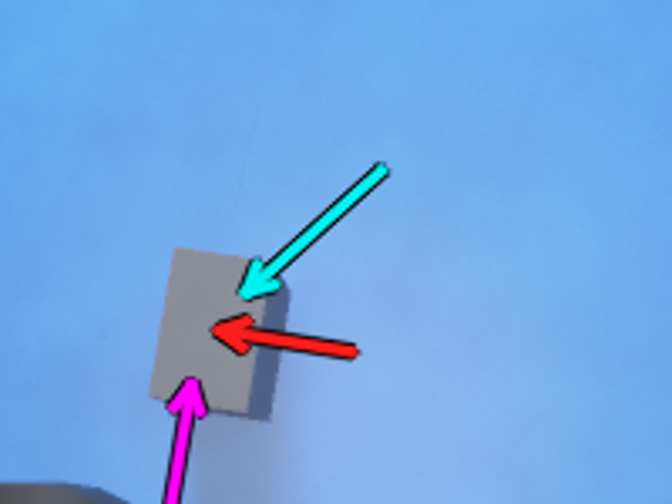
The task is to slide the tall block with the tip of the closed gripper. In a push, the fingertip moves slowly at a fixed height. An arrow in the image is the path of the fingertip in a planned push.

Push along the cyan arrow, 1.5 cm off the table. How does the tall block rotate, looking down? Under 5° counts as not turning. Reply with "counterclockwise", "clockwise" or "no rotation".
counterclockwise
